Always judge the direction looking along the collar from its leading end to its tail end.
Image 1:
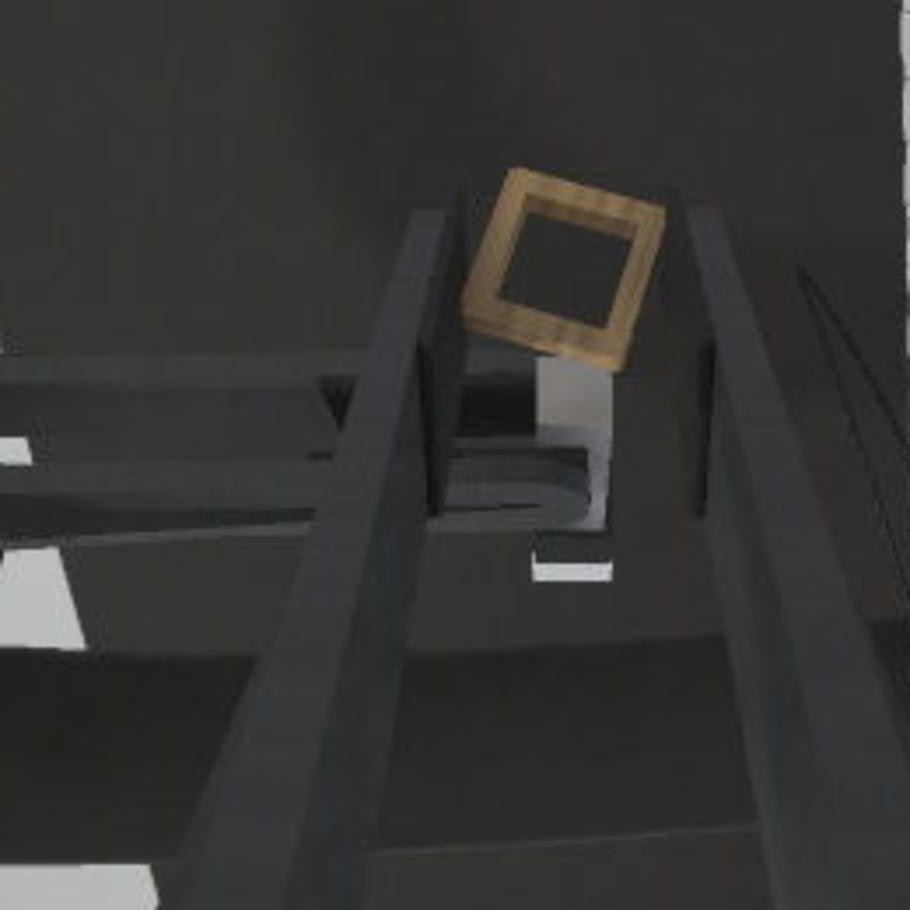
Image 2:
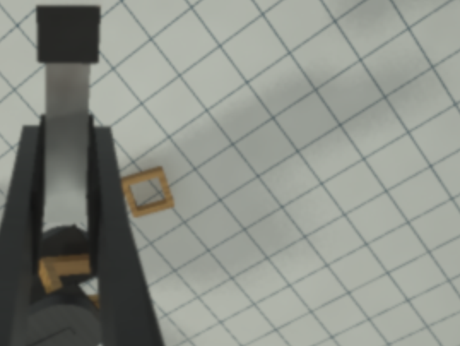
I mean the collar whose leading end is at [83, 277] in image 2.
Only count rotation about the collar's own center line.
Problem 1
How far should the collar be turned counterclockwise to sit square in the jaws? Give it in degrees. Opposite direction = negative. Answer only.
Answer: -18
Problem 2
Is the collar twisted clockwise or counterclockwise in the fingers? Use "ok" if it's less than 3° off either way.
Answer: counterclockwise
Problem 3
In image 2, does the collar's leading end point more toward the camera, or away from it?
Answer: toward
